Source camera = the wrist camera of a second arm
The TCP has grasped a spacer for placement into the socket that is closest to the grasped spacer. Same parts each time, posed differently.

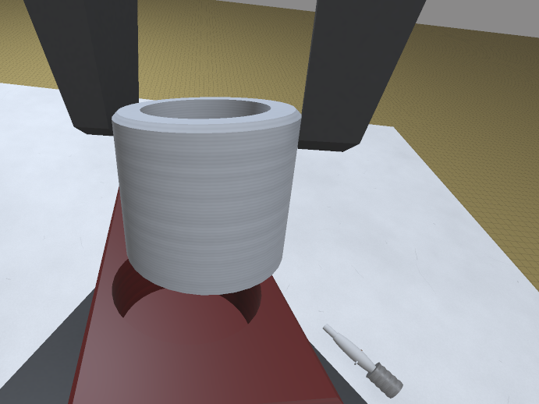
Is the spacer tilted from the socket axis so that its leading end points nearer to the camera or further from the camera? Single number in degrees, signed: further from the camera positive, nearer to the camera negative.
0

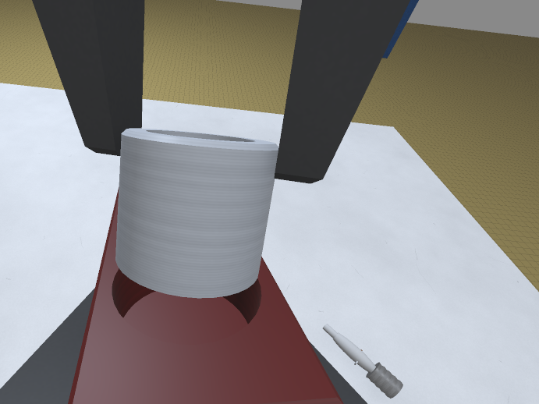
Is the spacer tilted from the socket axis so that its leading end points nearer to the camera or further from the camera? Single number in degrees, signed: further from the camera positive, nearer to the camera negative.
-11

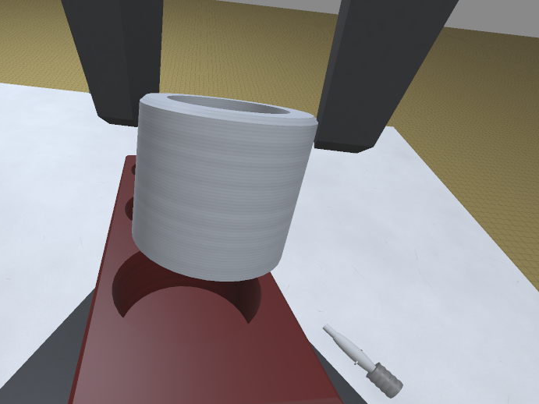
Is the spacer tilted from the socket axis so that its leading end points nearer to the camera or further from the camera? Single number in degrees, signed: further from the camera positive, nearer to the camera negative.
-3

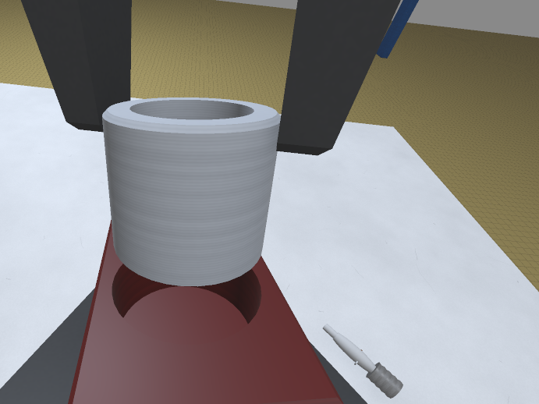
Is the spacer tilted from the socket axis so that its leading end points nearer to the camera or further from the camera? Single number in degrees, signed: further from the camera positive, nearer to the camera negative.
0

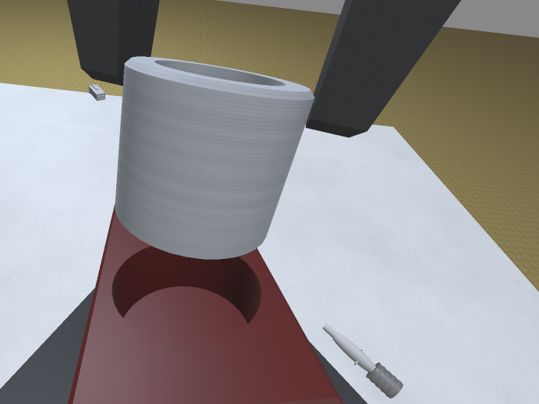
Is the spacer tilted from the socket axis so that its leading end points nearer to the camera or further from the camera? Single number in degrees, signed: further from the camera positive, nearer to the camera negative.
2

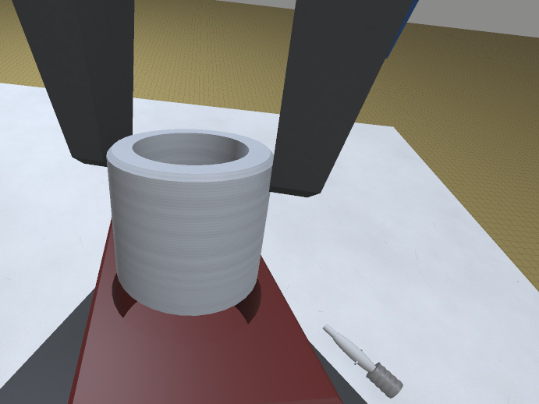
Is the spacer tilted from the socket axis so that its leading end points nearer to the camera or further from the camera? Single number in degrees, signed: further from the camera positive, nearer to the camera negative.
0

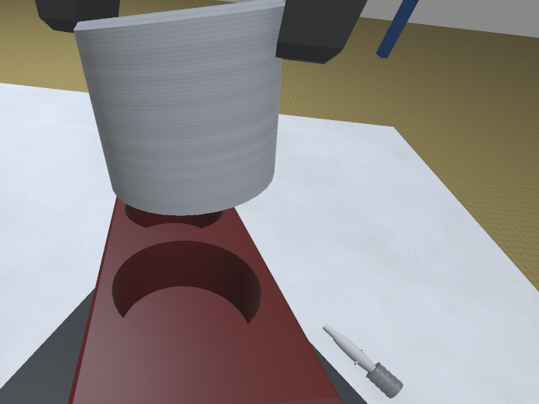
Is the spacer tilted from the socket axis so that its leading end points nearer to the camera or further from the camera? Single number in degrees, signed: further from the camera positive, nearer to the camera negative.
7
